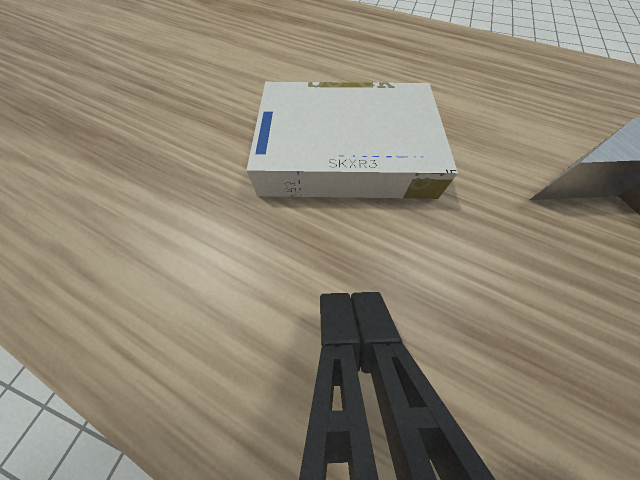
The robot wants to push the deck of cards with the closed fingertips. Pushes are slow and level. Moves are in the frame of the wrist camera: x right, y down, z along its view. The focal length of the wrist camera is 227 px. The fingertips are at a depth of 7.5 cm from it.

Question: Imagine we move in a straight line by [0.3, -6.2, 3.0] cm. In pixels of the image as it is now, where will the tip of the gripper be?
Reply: [348, 153]

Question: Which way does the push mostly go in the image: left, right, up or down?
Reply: up

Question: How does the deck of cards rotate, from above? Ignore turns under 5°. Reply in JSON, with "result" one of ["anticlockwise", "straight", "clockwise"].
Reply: {"result": "straight"}
